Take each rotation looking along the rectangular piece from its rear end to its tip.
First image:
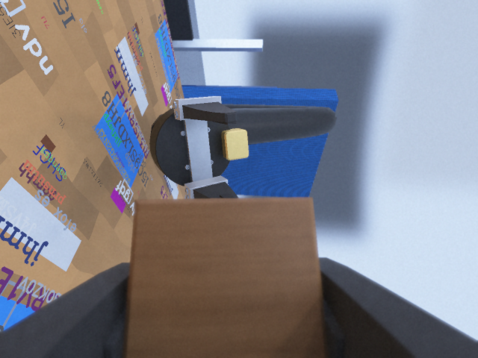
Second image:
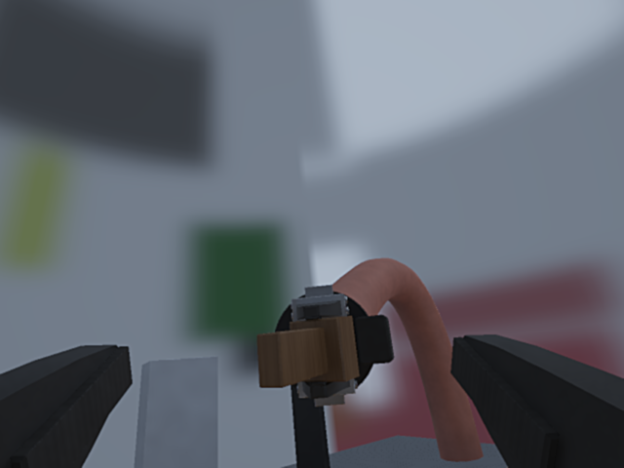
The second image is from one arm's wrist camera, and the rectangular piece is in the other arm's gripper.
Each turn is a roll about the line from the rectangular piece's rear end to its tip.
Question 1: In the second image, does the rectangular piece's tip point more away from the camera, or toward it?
Toward
